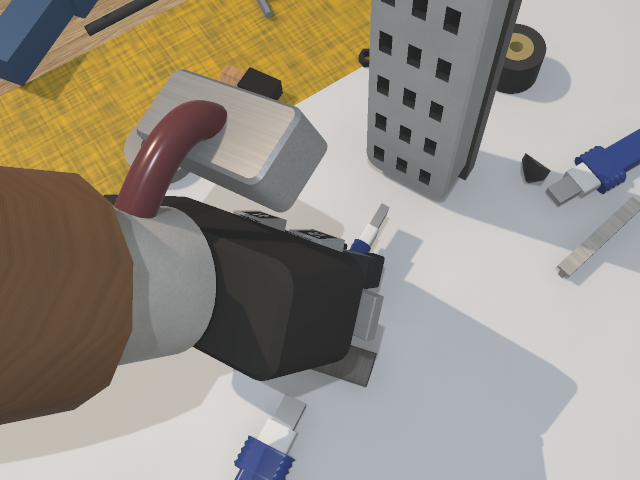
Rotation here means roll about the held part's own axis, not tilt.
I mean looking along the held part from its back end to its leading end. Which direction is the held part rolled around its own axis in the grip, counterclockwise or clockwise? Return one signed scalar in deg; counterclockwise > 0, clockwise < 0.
-31
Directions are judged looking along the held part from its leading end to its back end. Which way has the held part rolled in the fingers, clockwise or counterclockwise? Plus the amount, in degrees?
Counterclockwise, 31°
